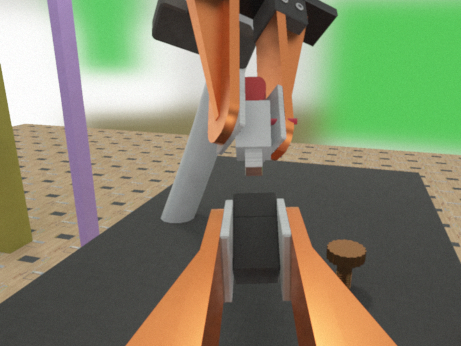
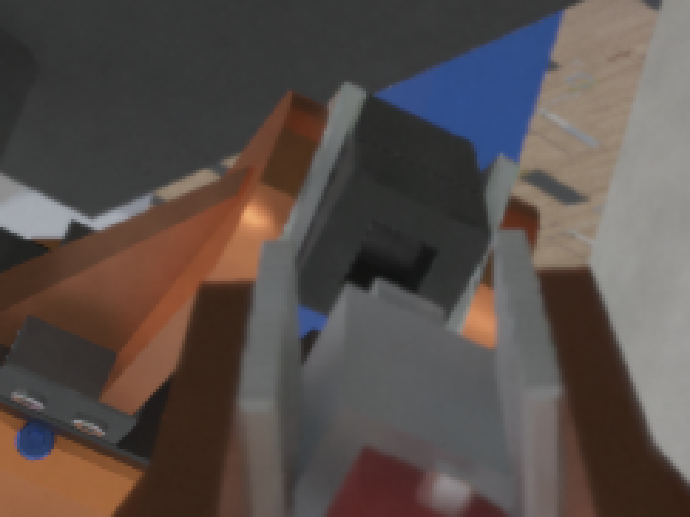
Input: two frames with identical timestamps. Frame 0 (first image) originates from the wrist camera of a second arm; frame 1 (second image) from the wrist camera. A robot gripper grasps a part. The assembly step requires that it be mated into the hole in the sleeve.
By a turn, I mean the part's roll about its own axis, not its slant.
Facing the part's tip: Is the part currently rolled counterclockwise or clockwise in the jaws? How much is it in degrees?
counterclockwise, 29°

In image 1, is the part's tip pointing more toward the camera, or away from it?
toward
